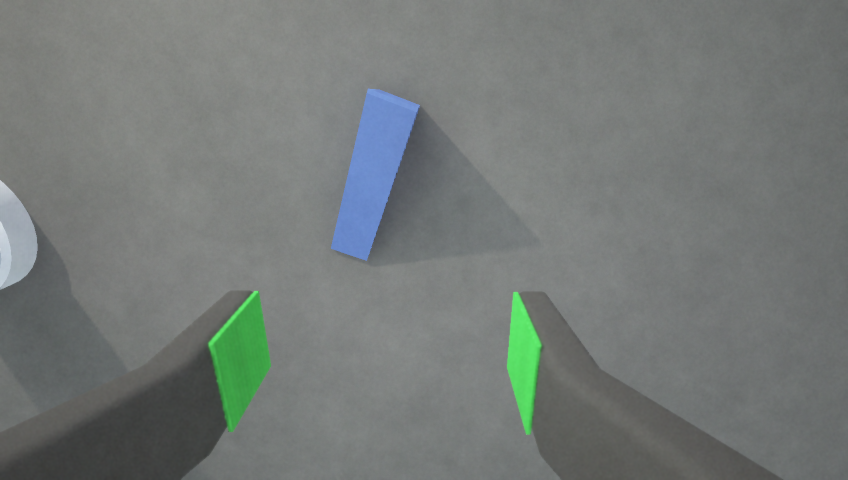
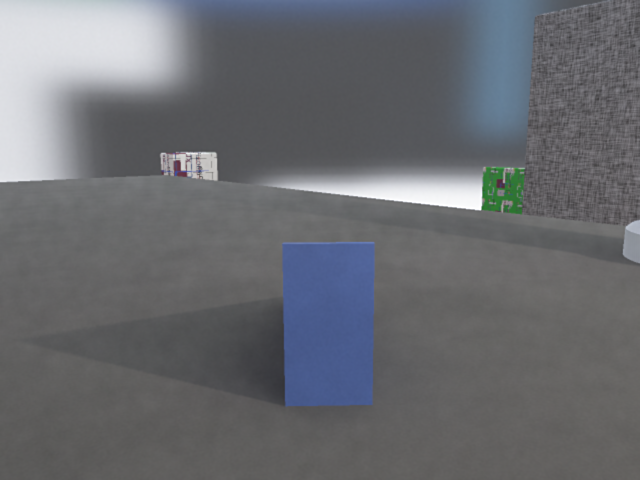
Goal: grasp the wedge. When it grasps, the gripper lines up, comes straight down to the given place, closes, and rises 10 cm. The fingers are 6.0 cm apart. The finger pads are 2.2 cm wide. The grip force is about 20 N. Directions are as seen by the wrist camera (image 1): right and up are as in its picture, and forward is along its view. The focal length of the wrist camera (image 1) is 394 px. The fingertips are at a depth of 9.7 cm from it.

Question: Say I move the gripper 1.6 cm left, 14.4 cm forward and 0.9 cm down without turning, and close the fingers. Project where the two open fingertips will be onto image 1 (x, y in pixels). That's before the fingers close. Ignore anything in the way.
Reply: (334, 290) and (432, 291)

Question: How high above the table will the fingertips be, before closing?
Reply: 2.0 cm

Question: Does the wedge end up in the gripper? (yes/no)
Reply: no
